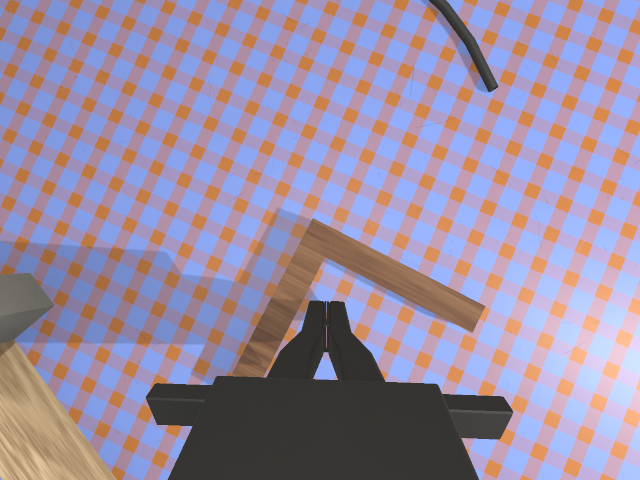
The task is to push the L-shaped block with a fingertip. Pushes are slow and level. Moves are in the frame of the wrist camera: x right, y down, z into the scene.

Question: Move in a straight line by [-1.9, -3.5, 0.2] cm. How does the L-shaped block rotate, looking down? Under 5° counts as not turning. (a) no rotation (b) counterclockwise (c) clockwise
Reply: c

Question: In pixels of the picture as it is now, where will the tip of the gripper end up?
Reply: [292, 249]

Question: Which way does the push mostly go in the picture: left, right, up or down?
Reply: up

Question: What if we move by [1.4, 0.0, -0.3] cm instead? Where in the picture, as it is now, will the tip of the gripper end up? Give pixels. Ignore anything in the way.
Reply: [353, 315]

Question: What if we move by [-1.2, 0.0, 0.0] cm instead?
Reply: [303, 313]

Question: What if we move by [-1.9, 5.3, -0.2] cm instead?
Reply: [291, 412]
